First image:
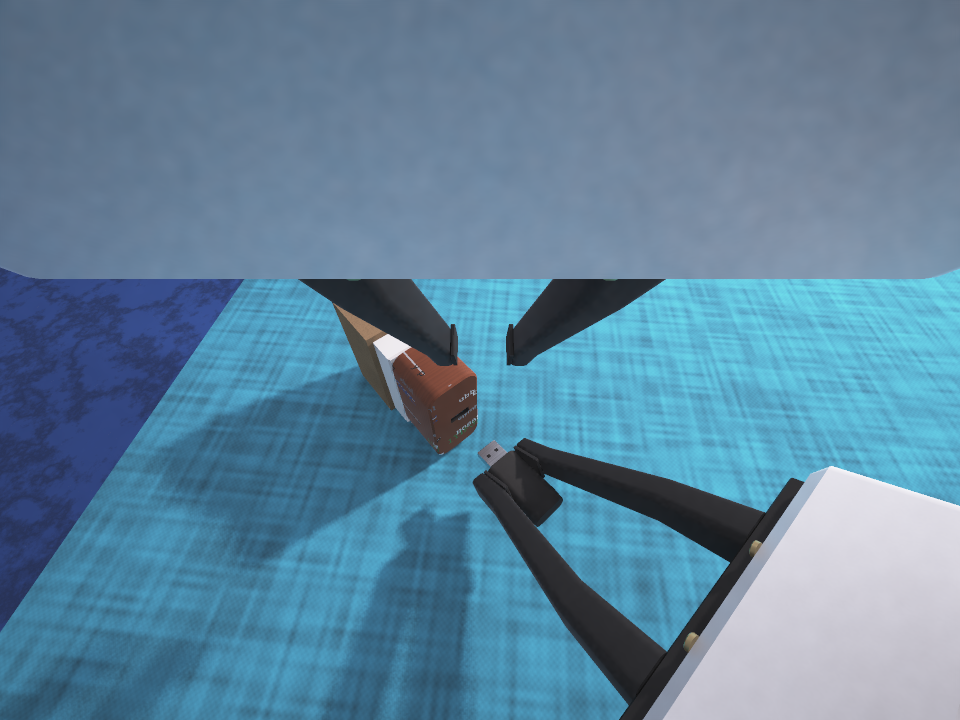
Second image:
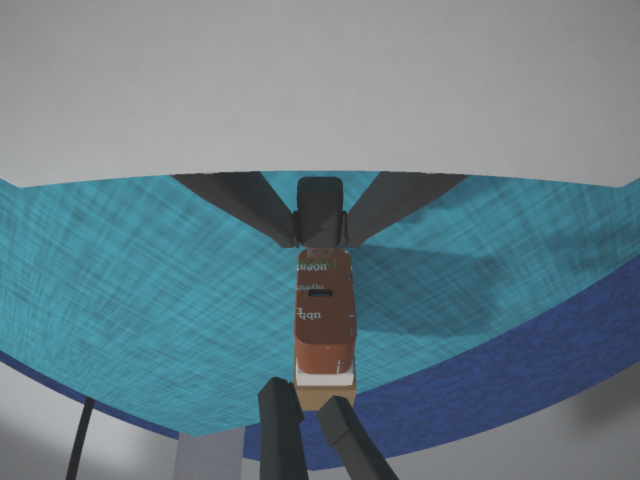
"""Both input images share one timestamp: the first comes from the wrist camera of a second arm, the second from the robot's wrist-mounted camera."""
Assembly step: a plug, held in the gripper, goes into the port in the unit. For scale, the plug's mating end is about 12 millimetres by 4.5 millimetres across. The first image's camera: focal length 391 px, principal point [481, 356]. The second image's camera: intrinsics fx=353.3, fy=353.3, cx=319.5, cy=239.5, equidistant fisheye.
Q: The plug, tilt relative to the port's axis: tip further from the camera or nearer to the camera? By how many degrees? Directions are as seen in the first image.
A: 8 degrees further
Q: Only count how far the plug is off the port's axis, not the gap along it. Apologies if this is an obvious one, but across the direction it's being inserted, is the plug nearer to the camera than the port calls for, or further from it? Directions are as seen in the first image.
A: further
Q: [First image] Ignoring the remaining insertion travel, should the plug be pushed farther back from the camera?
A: No.
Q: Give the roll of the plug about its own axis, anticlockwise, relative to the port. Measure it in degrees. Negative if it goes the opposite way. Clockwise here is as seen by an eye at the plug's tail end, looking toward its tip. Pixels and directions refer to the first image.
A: 0
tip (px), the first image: [485, 448]
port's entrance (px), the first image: [460, 414]
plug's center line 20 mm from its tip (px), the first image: [511, 473]
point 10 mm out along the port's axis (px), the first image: [471, 427]
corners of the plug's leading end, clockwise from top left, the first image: [477, 452], [494, 439], [494, 443], [477, 456]
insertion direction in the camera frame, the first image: [-0.65, -0.61, 0.46]
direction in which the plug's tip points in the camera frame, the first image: [-0.64, -0.52, 0.57]
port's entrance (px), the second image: [320, 292]
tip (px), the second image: [319, 254]
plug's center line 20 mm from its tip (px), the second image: [319, 228]
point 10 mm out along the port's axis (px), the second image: [320, 280]
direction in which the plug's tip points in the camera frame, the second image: [0.00, 0.62, 0.79]
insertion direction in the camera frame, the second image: [0.00, 0.72, 0.70]
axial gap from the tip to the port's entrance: 21.7 mm
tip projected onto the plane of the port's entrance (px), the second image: [319, 282]
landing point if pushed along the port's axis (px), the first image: [460, 420]
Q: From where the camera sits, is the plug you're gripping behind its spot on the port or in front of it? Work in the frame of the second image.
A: Behind
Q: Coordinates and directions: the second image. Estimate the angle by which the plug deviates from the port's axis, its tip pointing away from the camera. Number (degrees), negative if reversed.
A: +8
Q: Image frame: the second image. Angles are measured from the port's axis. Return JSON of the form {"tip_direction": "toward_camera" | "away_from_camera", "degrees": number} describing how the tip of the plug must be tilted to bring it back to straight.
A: {"tip_direction": "toward_camera", "degrees": 8}
